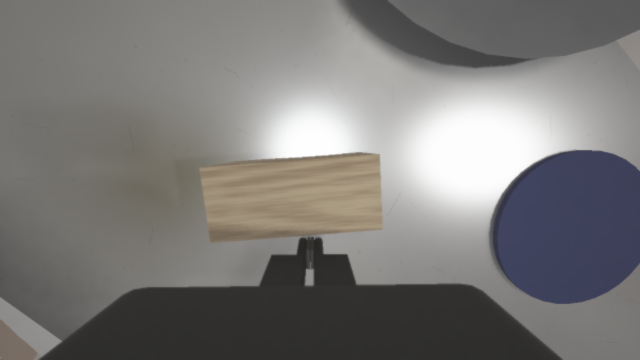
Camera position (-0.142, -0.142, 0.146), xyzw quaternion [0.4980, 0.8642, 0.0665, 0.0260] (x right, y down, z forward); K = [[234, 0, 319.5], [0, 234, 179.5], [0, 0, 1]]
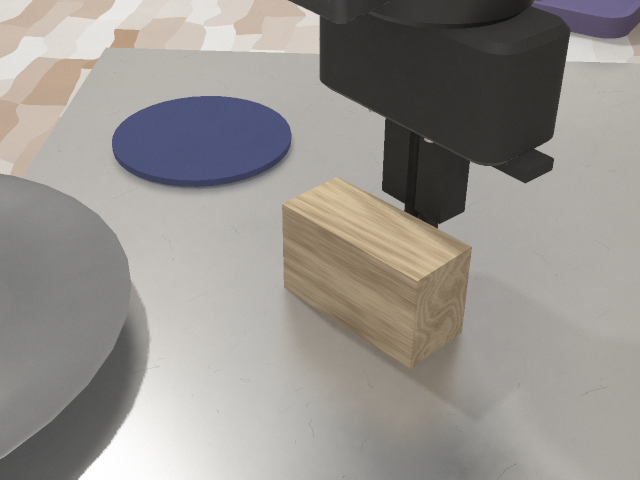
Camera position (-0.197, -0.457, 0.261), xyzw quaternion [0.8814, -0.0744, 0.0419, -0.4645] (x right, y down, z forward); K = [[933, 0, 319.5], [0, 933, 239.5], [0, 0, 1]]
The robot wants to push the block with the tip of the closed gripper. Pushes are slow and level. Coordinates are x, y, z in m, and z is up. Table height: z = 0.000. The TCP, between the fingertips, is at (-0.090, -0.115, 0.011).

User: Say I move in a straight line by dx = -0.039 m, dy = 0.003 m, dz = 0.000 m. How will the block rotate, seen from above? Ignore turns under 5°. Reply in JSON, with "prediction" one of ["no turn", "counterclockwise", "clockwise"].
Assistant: {"prediction": "counterclockwise"}

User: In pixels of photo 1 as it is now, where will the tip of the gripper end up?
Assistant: (347, 192)

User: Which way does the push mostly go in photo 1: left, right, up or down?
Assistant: up

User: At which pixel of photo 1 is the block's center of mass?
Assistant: (297, 190)
